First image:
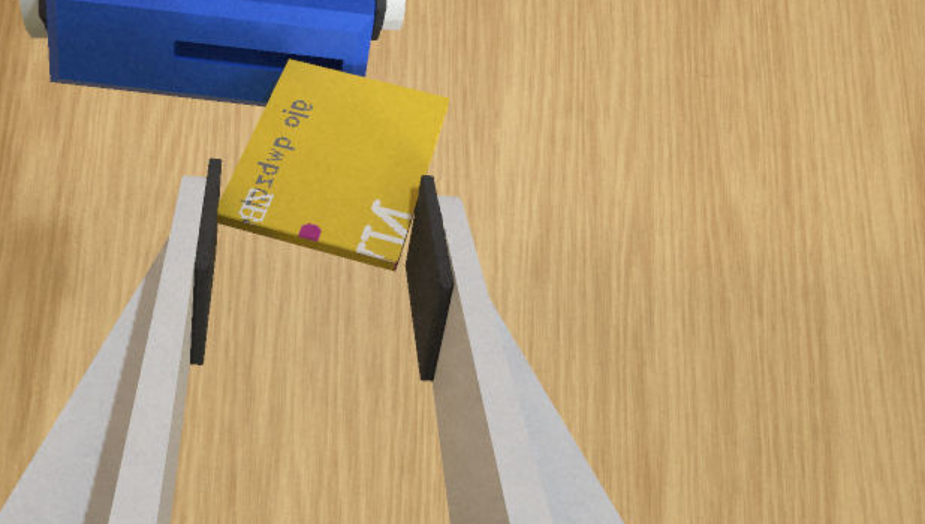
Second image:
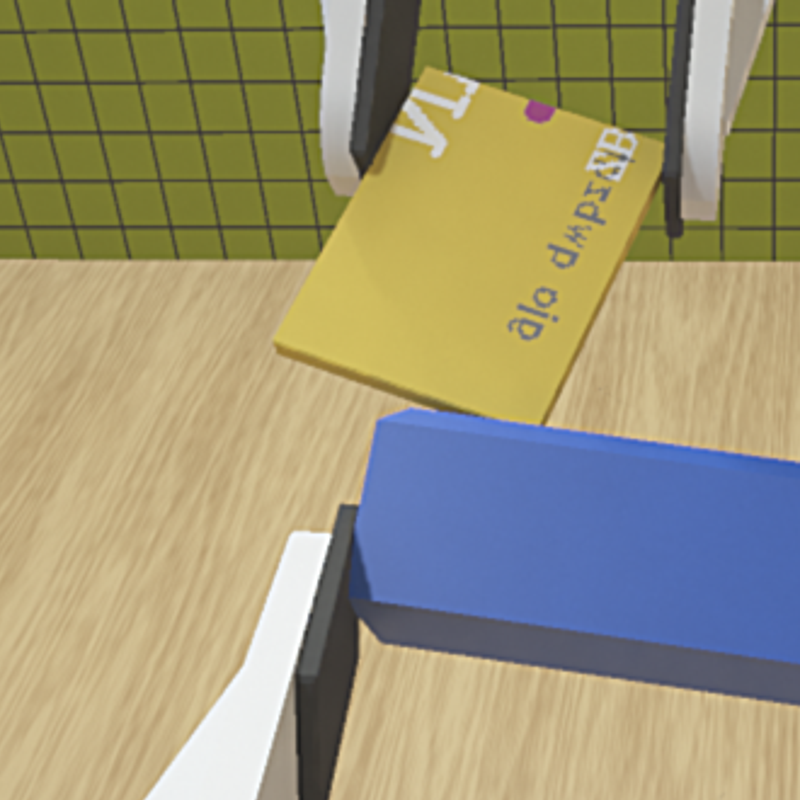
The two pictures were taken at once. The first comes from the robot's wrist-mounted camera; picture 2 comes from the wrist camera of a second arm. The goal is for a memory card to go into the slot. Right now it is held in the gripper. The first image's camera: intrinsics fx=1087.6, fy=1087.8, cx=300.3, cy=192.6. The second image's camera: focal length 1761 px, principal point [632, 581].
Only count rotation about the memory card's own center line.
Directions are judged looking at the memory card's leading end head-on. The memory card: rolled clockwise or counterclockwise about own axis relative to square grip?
Clockwise
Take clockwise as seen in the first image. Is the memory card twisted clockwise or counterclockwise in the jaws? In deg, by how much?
Counterclockwise, 2°
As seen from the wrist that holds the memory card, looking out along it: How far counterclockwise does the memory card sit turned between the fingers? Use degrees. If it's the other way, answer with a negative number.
2
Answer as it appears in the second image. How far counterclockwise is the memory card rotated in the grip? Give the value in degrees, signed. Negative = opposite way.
-2
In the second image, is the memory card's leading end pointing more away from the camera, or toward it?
Toward
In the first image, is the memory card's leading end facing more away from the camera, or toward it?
Away
